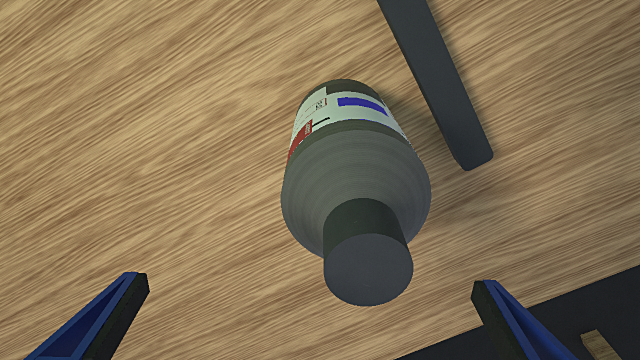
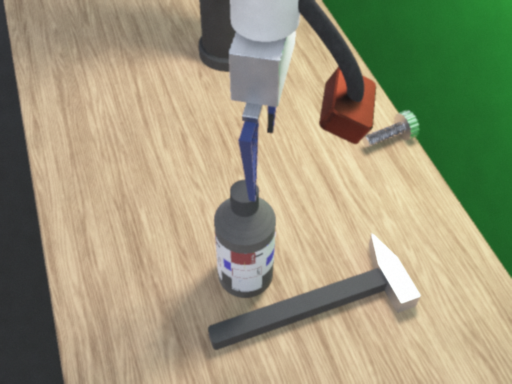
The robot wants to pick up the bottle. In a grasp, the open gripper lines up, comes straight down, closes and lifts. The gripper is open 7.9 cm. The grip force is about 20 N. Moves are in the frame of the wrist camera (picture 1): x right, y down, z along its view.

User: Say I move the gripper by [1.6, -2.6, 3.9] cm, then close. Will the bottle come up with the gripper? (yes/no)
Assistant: no

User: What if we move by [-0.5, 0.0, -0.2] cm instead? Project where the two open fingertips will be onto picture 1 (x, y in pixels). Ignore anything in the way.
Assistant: [123, 283] and [452, 290]

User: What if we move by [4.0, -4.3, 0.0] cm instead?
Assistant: [313, 104] and [634, 113]

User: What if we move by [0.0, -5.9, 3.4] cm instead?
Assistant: [192, 76] and [431, 83]
